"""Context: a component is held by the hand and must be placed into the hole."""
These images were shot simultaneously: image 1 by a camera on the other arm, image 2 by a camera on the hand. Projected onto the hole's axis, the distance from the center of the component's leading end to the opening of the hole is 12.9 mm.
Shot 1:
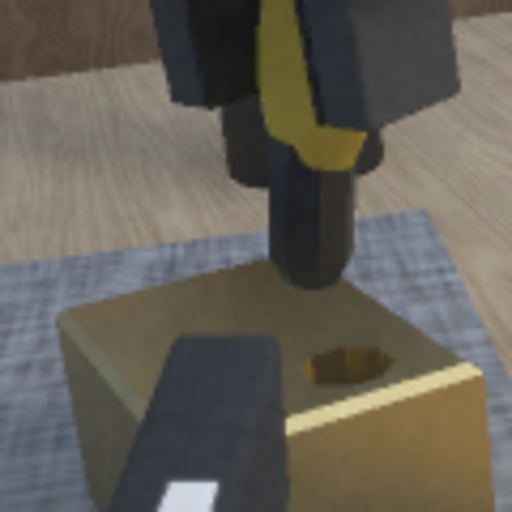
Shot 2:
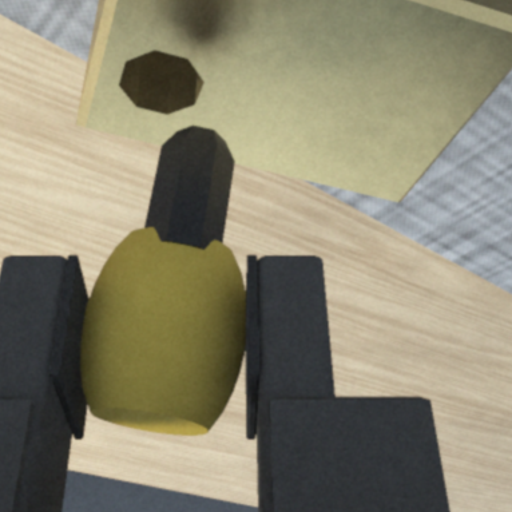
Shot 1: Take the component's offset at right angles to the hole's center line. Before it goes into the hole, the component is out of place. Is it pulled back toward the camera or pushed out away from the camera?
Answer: Pushed out

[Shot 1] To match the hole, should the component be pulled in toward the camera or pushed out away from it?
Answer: Pulled in

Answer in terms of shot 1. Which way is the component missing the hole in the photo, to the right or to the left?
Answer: It's missing it to the left.

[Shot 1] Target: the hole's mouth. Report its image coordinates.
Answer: [346, 366]

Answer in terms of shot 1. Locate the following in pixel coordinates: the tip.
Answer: [311, 279]

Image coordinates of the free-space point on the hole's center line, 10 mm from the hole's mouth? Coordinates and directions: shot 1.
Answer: [339, 308]

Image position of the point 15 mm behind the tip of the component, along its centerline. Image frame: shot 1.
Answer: [312, 190]

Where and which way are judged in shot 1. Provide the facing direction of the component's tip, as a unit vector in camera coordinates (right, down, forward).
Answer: [-0.06, 0.93, 0.35]

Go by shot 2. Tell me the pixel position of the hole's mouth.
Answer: [161, 83]

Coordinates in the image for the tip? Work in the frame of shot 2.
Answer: [199, 142]

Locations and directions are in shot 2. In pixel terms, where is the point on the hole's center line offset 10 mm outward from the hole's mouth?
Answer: [157, 124]

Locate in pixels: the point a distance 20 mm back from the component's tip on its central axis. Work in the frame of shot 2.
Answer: [181, 241]

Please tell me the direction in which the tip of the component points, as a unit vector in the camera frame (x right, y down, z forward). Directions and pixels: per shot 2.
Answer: [0.12, -0.87, 0.48]

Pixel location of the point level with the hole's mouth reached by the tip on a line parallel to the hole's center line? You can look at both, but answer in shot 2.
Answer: [202, 89]

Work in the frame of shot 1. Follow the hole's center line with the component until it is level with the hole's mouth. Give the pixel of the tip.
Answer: [320, 353]

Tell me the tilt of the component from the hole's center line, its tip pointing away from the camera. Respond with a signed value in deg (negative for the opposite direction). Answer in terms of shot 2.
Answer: -6

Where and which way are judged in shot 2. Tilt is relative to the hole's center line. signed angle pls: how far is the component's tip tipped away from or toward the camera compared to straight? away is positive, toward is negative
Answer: -6°
